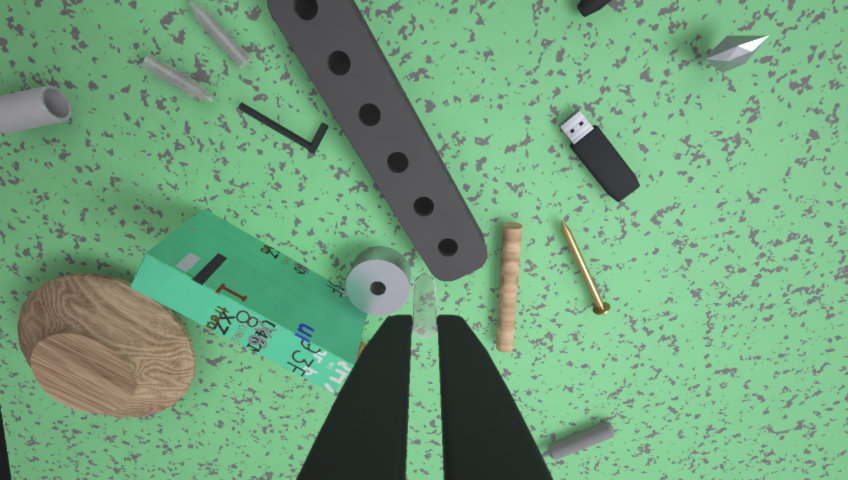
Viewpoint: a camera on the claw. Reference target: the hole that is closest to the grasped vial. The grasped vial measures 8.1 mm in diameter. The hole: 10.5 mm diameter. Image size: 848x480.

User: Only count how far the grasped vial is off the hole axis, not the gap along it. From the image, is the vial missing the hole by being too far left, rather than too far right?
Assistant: No

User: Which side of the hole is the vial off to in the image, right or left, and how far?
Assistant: Right, 2.2 mm

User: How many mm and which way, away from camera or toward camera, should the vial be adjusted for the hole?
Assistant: 3.3 mm toward the camera.

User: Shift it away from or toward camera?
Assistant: Toward

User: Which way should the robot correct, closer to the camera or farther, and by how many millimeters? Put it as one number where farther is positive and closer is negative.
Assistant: -3.3 mm

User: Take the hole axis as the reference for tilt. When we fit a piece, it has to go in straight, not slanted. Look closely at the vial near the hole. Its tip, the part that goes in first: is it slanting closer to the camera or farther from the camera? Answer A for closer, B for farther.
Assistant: A

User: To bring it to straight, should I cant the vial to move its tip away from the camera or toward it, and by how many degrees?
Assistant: Tip away from the camera, 2°

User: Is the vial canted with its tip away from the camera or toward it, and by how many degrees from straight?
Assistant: Tip toward the camera, 2°

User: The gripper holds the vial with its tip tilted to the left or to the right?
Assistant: The tip is tilted to the left.

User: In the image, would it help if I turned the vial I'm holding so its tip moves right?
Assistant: Yes

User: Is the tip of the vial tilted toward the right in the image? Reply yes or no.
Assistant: no
